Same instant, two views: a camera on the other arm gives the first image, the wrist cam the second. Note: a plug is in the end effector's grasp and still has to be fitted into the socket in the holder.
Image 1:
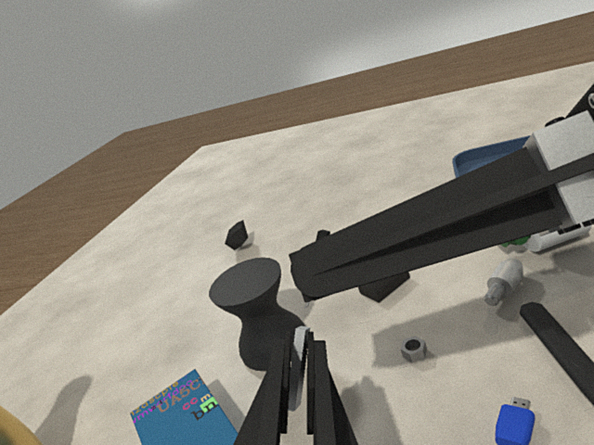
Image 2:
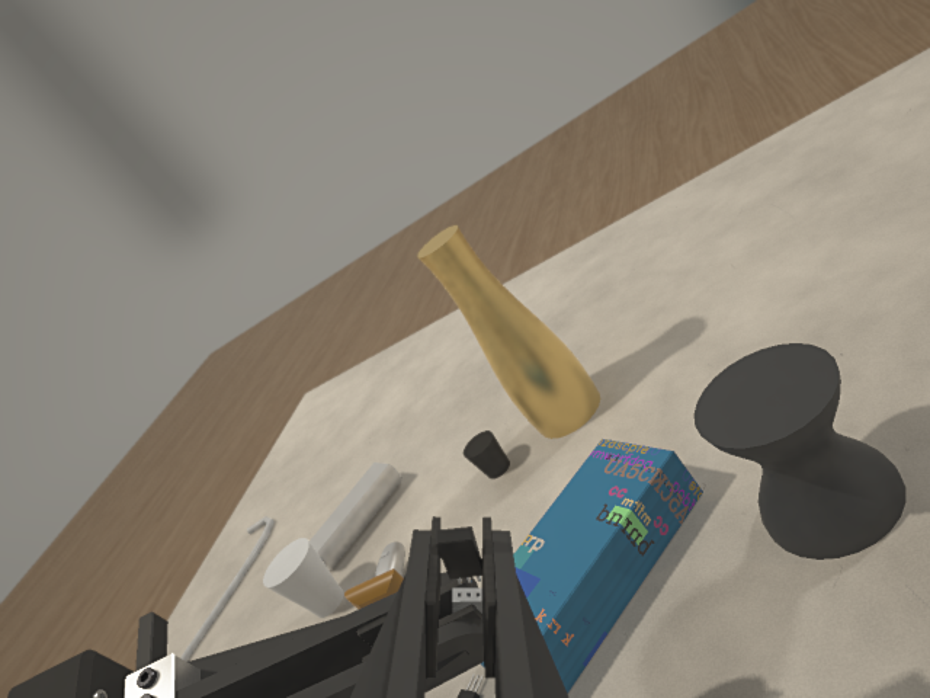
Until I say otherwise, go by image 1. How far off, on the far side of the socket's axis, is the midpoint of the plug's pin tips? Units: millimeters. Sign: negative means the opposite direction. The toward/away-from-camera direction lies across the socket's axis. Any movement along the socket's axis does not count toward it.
0

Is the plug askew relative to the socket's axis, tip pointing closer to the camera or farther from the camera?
Farther

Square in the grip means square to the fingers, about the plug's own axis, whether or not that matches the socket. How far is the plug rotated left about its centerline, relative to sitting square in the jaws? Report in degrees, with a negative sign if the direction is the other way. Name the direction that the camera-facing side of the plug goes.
-4

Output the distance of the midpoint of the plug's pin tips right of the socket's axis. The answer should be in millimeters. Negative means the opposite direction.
0

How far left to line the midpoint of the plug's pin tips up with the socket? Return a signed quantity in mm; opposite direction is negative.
0

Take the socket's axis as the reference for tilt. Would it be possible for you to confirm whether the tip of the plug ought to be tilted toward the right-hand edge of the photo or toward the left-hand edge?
It ought to be tilted toward the right-hand edge.

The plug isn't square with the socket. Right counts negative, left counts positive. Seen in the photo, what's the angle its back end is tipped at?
-6°

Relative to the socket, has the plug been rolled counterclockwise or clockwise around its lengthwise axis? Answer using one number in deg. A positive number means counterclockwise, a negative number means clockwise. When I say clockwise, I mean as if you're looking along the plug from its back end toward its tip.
2
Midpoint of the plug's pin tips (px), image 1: (306, 307)
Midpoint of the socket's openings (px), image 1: (303, 328)
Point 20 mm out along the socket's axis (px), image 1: (309, 277)
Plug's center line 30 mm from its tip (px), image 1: (323, 233)
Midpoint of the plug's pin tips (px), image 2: (469, 581)
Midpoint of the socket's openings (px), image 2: (469, 594)
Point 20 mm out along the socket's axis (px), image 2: (470, 558)
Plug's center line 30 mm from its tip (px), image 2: (454, 536)
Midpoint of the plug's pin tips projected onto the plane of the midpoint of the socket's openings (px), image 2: (469, 595)
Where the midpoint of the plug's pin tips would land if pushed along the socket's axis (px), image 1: (303, 328)

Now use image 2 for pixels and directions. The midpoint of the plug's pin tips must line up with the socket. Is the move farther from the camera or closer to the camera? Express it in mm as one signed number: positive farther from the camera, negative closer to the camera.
0
